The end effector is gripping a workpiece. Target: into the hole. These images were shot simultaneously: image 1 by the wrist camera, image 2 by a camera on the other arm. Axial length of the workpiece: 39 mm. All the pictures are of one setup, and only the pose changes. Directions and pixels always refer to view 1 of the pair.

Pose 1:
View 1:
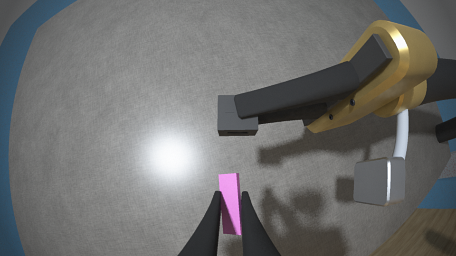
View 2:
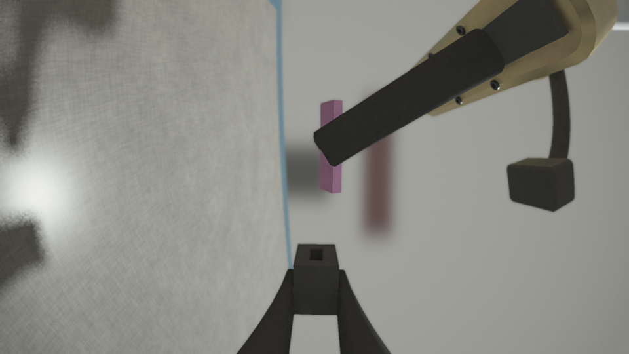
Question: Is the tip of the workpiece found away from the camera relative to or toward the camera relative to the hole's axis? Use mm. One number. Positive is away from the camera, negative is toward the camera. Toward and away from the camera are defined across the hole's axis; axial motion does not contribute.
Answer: -6

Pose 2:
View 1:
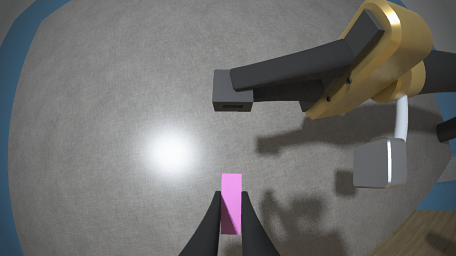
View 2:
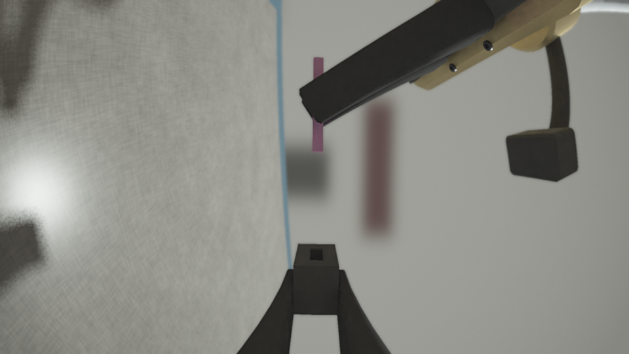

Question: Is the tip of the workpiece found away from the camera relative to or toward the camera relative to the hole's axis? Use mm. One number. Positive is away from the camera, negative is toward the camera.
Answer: 0

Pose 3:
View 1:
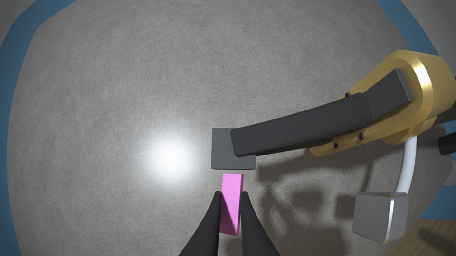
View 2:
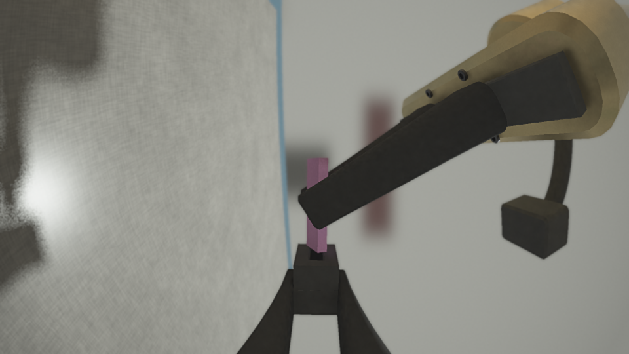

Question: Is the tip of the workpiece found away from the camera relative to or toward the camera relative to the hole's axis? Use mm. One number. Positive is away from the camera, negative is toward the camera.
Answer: 0

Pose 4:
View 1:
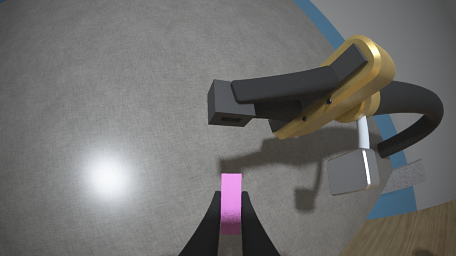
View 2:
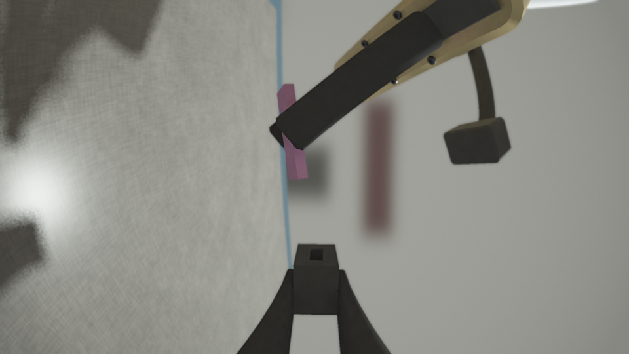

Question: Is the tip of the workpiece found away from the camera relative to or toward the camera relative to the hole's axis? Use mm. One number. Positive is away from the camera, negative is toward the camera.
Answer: 7

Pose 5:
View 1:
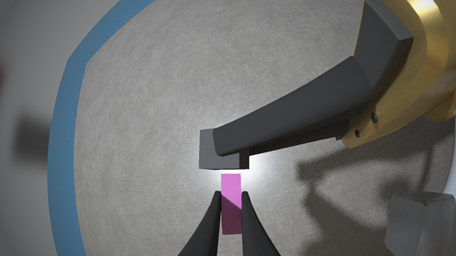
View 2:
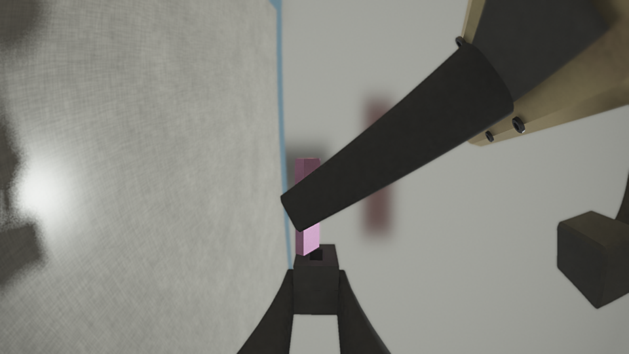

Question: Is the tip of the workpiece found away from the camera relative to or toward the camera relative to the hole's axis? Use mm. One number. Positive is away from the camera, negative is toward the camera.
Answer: 2

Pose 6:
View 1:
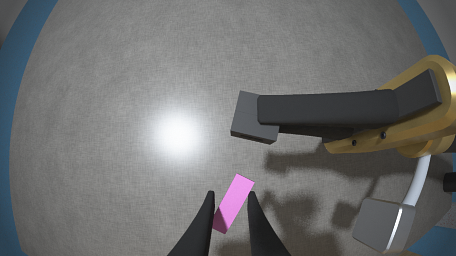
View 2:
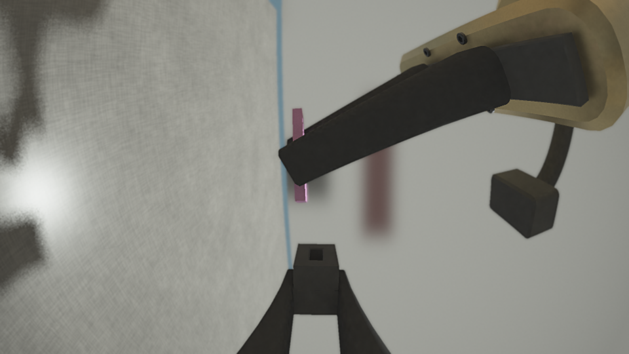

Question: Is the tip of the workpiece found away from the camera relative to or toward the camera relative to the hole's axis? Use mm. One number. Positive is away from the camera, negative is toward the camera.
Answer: 7
